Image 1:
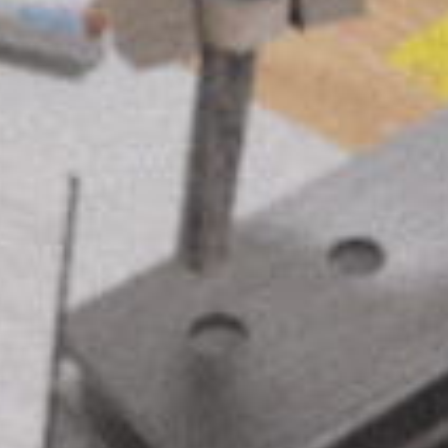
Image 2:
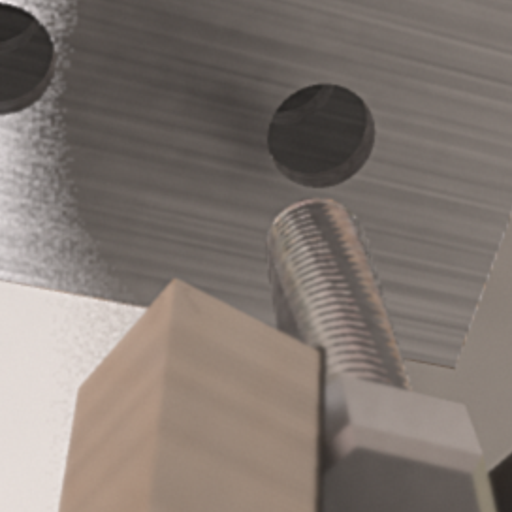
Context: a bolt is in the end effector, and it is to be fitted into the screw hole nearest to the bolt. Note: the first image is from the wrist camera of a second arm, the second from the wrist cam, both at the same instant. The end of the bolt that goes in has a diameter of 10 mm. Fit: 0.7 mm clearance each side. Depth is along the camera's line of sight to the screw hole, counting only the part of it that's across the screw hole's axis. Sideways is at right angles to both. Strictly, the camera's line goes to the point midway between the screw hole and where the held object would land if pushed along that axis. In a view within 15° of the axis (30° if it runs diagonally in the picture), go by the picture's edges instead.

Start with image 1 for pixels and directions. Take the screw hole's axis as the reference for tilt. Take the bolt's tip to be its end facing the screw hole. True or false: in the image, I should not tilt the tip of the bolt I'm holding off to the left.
True
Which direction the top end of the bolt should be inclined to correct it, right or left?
It should be inclined to the left.
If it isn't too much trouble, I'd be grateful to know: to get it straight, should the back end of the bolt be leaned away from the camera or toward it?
Toward
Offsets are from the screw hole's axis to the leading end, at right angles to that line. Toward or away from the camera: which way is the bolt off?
Away from the camera
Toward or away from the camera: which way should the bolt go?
Toward the camera
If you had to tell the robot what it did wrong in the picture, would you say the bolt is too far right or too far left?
I'd say it's too far left.
